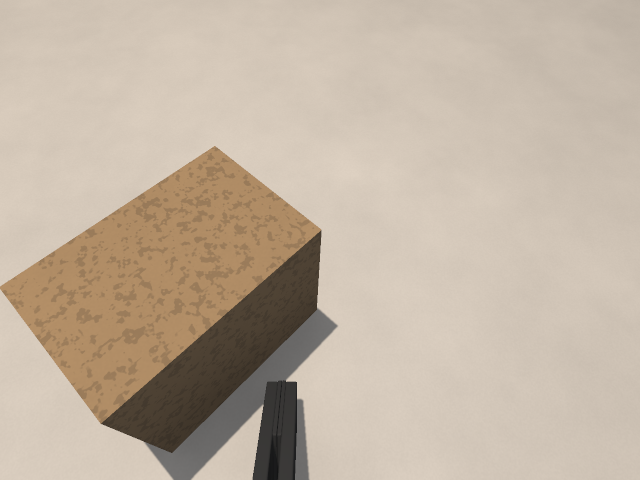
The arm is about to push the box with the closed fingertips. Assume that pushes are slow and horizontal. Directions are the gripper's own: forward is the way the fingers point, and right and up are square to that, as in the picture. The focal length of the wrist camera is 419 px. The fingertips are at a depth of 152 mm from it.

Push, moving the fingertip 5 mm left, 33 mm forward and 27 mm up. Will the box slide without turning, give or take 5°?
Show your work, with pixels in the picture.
The push goes from (282, 403) to (275, 295).
In the picture, it goes mostly up.
The center of mass is at (193, 301). Projected to the push's height, it's at (205, 324).
The push's line passes right of the center of mass.
Pushing up, right of the center of mass, turns it counterclockwise.
Answer: No.
